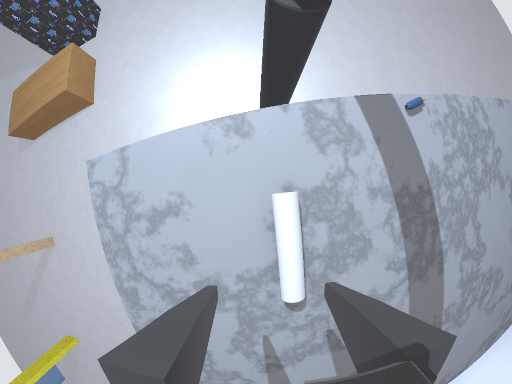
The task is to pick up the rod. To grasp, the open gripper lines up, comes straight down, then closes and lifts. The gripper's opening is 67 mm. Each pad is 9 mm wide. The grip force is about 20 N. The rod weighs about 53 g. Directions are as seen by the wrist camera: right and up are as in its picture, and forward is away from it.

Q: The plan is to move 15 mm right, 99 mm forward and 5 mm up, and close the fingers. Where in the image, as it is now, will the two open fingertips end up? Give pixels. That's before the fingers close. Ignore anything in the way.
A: [247, 246] and [310, 244]

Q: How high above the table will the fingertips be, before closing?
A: 4 mm

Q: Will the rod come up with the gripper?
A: Yes.
